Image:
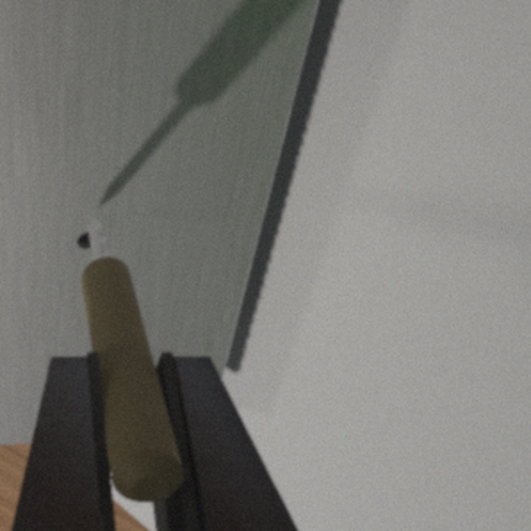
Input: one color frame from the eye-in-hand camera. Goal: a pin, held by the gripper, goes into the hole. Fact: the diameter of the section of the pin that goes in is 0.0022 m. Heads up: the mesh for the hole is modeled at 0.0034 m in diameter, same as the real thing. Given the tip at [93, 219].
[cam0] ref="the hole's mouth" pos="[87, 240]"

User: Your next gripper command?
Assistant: Tilt the pin's rear end 12° away from the camera, pivoting on its tip. Move the pin 1.7 mm left and 5.2 mm away from the camera. Then push it straight in.
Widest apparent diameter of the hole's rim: 21 px
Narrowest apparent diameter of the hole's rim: 16 px
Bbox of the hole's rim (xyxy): [77, 232, 97, 249]
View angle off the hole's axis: 38°
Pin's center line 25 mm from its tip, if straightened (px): [118, 327]
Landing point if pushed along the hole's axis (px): [91, 213]
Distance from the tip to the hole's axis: 5.4 mm
